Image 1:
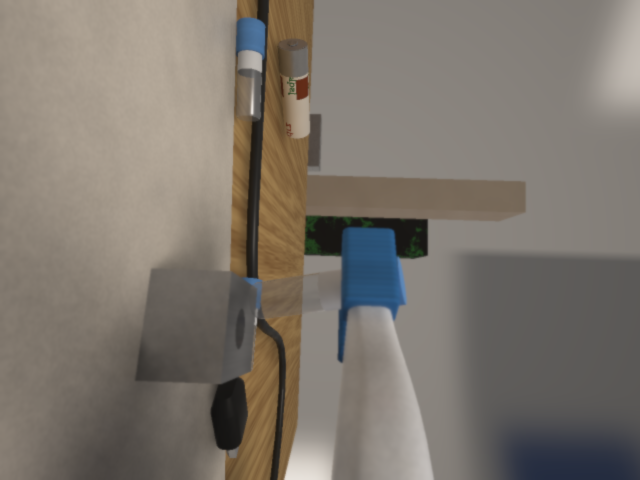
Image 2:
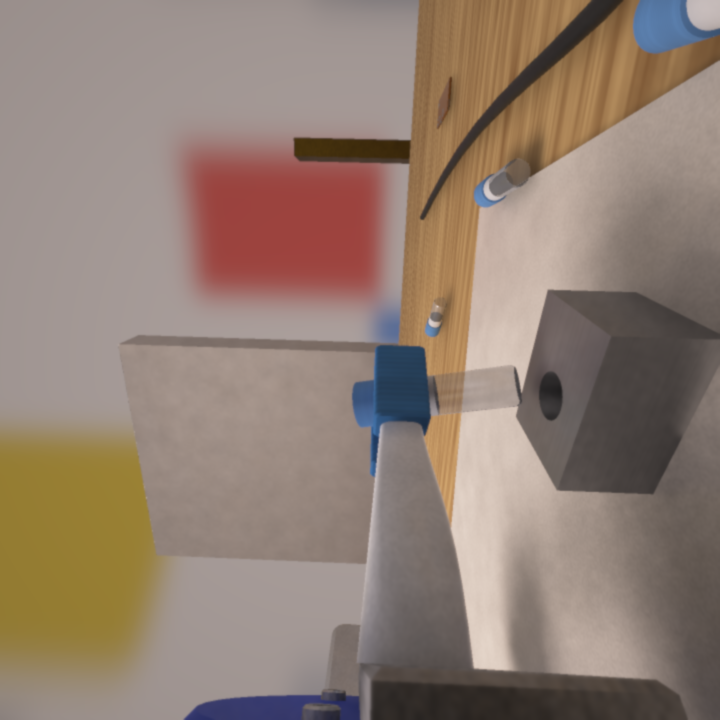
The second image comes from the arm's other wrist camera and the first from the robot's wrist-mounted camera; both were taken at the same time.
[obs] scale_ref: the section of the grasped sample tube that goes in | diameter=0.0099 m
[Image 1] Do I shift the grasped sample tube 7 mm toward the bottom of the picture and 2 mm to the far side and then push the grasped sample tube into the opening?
No. Tilt the grasped sample tube's rear end 9° toward the bottom of the picture and 16° to the far side, pivoting on its tip. Then make that move, and guide it straight in.
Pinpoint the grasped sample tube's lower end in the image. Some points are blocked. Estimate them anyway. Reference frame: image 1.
(256, 301)
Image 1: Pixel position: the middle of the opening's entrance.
(240, 328)
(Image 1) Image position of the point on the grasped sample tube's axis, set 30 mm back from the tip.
(365, 285)
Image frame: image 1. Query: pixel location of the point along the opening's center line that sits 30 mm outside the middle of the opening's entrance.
(351, 332)
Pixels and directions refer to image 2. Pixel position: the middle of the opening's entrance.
(550, 395)
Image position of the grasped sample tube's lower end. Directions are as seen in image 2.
(517, 385)
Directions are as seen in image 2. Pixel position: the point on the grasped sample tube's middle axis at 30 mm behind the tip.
(393, 400)
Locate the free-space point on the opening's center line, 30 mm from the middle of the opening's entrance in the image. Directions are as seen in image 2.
(411, 391)
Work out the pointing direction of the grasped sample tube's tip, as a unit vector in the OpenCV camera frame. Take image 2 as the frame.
[0.95, -0.15, -0.26]
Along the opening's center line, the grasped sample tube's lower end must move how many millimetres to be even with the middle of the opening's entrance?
4 mm
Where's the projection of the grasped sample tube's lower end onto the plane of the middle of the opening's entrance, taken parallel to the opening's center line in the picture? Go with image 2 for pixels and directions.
(535, 385)
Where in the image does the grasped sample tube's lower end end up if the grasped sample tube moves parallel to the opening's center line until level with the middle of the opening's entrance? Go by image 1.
(241, 300)
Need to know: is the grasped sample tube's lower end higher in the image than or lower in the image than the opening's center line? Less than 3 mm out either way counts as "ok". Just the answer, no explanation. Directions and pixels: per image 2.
ok
